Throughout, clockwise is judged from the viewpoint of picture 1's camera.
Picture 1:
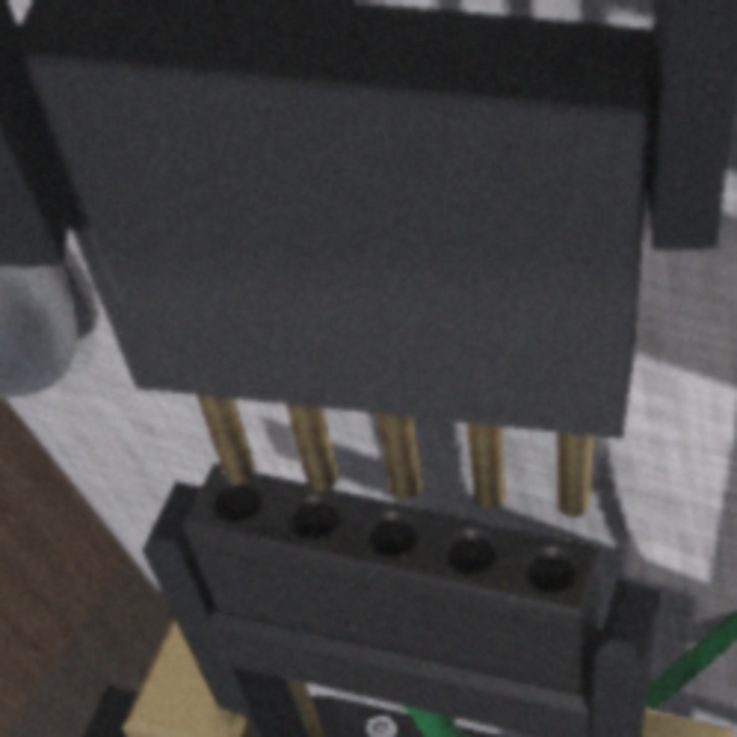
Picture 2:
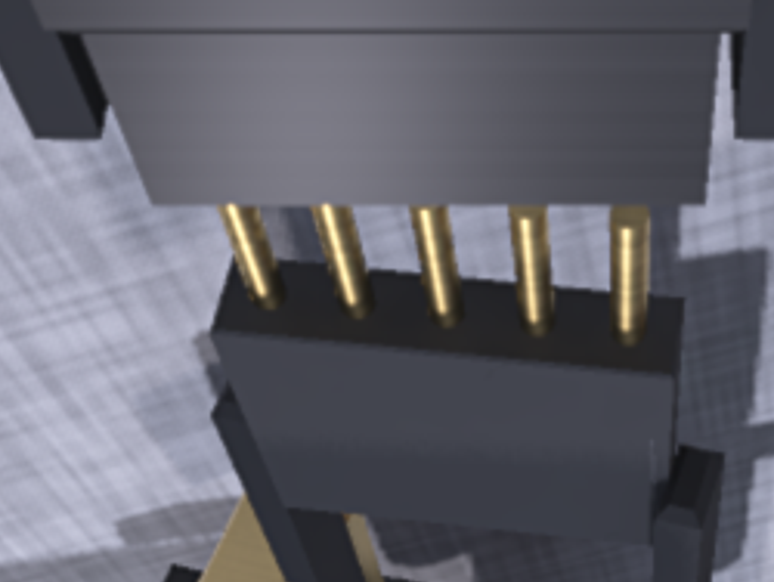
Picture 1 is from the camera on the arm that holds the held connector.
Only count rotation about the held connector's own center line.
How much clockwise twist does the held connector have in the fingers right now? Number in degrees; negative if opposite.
9

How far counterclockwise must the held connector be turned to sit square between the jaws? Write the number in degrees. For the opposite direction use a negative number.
9
